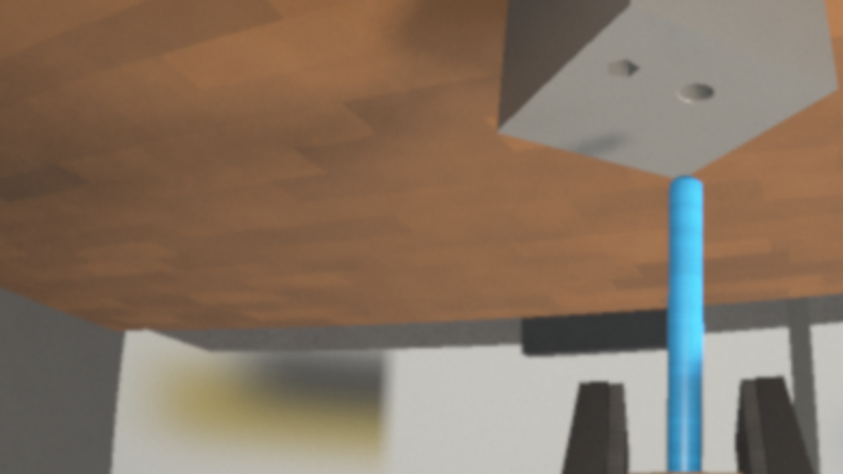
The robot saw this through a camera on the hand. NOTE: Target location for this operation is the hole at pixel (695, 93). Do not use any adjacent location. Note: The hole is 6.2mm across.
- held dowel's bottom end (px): [685, 179]
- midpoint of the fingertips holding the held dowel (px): [681, 413]
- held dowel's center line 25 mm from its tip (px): [685, 314]
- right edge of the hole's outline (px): [713, 92]
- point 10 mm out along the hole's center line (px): [698, 143]
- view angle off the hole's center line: 60°
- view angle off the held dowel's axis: 66°
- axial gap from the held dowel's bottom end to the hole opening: 13 mm
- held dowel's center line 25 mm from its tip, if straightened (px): [690, 314]
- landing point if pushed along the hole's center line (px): [682, 114]
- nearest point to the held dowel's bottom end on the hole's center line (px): [699, 161]

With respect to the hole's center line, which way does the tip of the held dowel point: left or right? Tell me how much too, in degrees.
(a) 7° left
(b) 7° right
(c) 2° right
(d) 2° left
c

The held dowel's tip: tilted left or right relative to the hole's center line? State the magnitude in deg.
2° right

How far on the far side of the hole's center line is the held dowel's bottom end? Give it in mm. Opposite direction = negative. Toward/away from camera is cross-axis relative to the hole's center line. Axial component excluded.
+8
